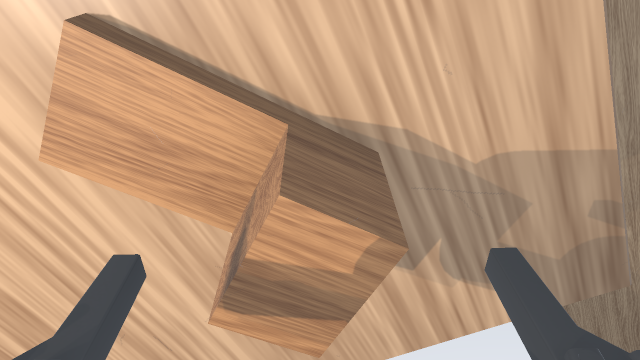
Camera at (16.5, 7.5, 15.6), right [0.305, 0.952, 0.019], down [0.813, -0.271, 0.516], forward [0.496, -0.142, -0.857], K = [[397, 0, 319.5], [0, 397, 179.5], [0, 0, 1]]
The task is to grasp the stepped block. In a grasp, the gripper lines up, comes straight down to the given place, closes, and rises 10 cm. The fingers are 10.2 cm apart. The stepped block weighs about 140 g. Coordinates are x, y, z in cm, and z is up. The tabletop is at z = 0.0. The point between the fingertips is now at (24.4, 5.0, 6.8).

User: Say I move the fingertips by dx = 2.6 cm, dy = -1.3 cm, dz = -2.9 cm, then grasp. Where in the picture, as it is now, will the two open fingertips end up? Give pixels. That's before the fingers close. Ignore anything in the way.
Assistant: (175, 269) and (433, 264)

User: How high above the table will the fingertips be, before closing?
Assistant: 3.9 cm

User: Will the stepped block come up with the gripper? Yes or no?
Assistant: Yes

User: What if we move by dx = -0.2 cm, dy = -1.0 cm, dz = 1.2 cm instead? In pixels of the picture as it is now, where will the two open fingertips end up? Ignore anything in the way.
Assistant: (92, 301) and (466, 294)

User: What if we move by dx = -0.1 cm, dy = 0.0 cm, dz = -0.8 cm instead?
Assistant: (153, 244) and (478, 239)

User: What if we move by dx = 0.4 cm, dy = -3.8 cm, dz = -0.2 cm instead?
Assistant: (46, 299) and (367, 293)

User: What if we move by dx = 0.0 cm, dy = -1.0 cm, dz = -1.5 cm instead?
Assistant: (132, 241) and (439, 236)

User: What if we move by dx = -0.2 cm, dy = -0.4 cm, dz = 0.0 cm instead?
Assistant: (126, 264) and (472, 257)

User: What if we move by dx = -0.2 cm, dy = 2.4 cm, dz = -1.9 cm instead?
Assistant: (226, 201) and (538, 196)

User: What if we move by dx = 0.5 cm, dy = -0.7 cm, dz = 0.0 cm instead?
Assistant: (132, 282) and (466, 276)
